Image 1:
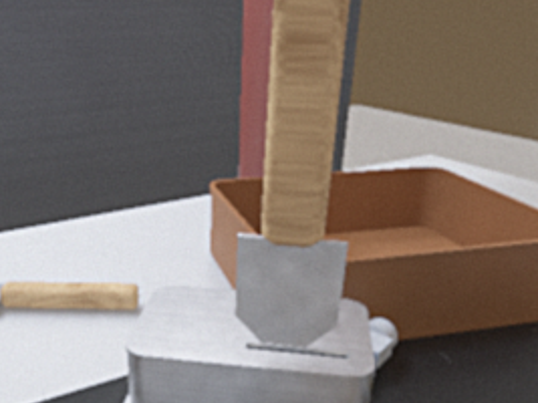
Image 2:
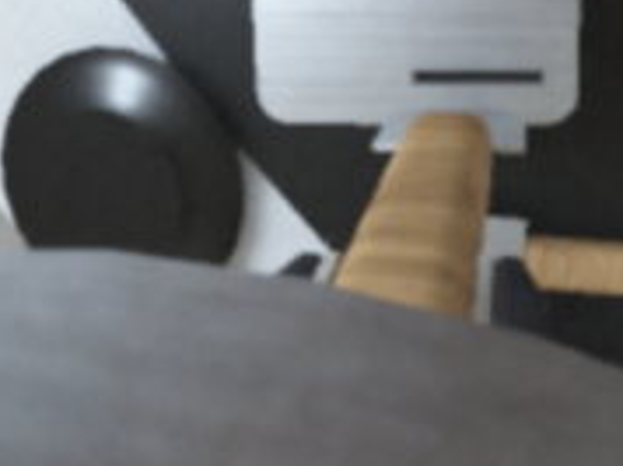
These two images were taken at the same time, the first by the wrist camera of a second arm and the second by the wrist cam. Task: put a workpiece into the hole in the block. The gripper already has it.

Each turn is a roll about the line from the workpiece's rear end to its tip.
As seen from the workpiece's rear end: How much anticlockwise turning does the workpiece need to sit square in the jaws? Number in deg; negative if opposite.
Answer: 1
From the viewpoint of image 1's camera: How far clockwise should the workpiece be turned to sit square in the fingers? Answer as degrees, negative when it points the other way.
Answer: -1
